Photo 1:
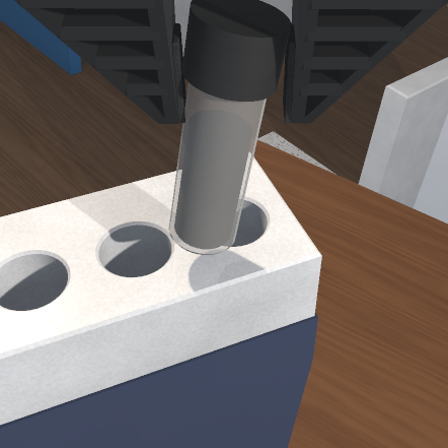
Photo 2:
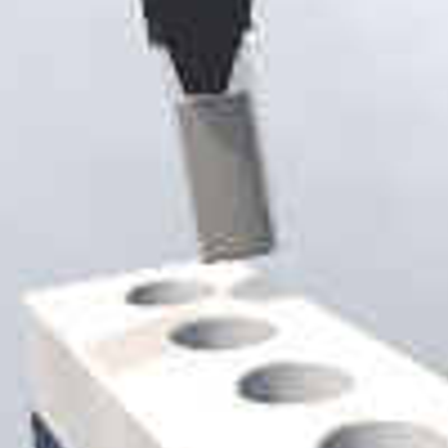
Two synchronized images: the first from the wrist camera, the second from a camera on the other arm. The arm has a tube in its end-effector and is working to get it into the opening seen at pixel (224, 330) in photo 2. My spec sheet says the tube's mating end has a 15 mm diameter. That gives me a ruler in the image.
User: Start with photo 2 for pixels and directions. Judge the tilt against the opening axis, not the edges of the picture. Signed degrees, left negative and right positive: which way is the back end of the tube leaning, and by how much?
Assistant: -6°
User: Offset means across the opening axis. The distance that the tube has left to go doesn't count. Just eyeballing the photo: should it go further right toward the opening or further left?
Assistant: It should go further left.
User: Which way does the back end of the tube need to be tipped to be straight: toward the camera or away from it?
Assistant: The back end needs to be tipped toward the camera.
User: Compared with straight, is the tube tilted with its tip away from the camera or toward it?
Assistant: It's tilted with its tip toward the camera.
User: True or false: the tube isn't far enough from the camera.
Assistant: False
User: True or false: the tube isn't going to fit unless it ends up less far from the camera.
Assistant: True
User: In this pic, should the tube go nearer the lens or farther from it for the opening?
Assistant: Nearer
